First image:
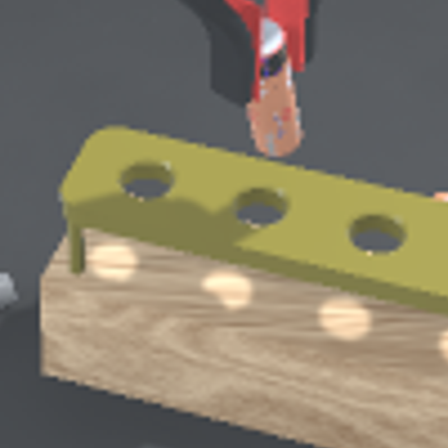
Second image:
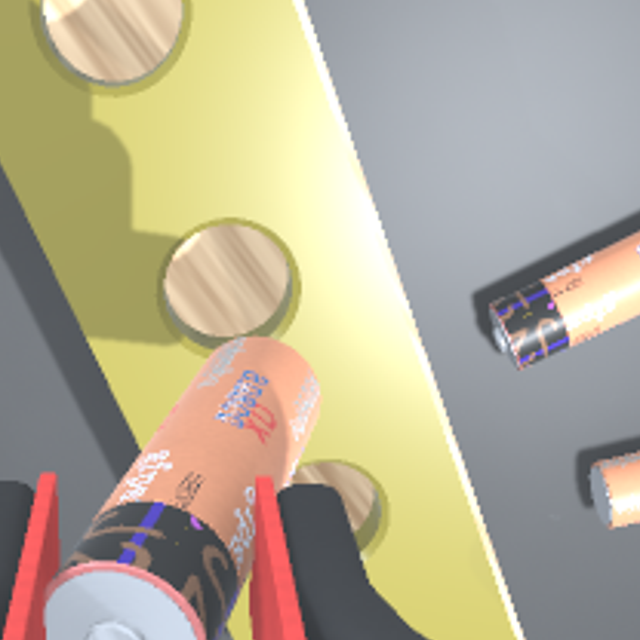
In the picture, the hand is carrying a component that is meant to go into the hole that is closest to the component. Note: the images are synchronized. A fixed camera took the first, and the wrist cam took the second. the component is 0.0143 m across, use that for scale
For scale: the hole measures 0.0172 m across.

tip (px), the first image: (277, 137)
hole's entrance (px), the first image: (259, 204)
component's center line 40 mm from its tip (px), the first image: (262, 58)
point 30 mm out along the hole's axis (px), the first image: (262, 129)
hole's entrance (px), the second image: (228, 291)
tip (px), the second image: (259, 394)
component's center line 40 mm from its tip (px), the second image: (156, 576)
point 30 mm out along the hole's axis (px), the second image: (242, 363)
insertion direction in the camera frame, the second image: [-0.02, -0.47, 0.88]
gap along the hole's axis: 28 mm
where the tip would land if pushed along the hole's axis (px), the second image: (243, 322)
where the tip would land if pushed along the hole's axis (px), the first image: (274, 207)
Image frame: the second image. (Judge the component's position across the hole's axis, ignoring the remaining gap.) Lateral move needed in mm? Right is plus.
-1 mm
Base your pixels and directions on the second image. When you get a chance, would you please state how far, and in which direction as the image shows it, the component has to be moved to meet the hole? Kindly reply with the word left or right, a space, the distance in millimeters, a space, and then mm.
left 1 mm
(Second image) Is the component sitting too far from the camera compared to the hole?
Yes
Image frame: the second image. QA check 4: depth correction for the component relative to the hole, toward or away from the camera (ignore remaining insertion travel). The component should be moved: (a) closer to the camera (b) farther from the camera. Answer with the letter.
a
